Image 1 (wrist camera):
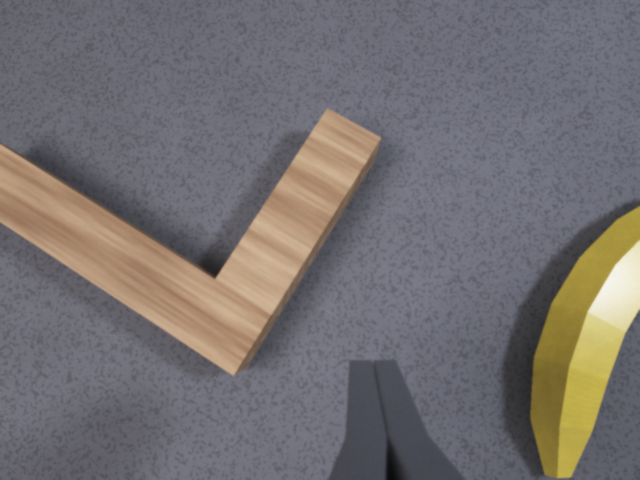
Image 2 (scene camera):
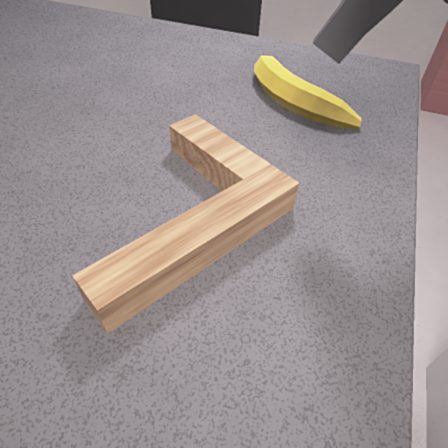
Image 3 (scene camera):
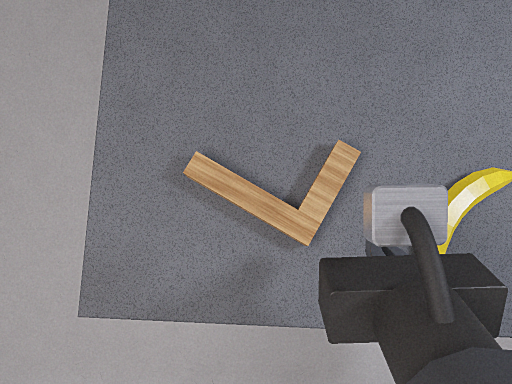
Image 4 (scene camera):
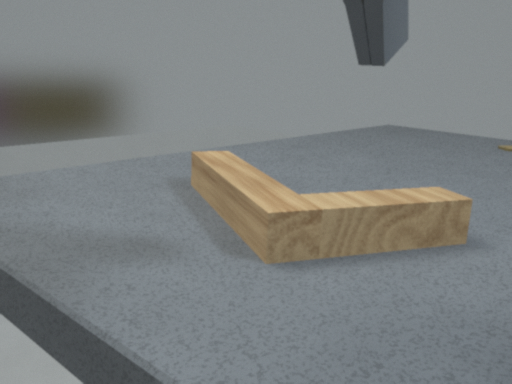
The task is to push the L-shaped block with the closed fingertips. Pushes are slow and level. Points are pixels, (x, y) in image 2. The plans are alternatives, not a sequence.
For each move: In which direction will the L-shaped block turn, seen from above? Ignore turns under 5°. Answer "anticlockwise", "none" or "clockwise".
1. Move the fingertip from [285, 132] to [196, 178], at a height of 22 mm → anticlockwise
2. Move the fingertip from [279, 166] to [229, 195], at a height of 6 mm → none
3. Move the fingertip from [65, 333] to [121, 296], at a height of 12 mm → none
